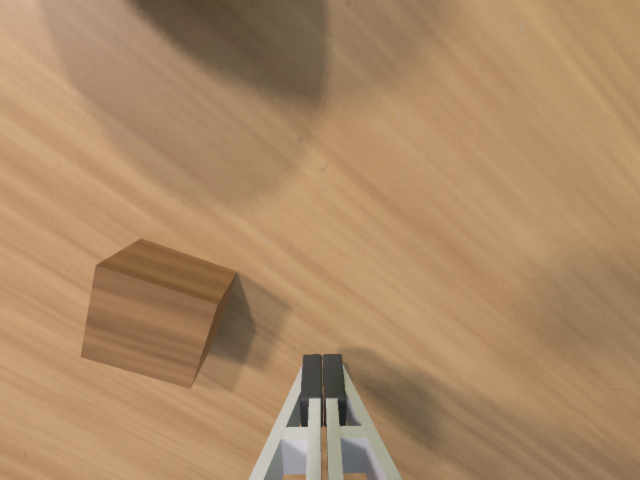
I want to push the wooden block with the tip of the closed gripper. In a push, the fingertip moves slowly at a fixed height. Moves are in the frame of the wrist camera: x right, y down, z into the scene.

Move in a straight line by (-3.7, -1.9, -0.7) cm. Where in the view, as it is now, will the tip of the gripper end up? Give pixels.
(199, 312)

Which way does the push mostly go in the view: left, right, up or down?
left

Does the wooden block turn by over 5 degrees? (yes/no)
yes

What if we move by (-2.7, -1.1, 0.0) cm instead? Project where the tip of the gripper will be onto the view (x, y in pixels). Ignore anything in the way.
(239, 333)

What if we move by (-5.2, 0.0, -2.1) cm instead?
(120, 400)
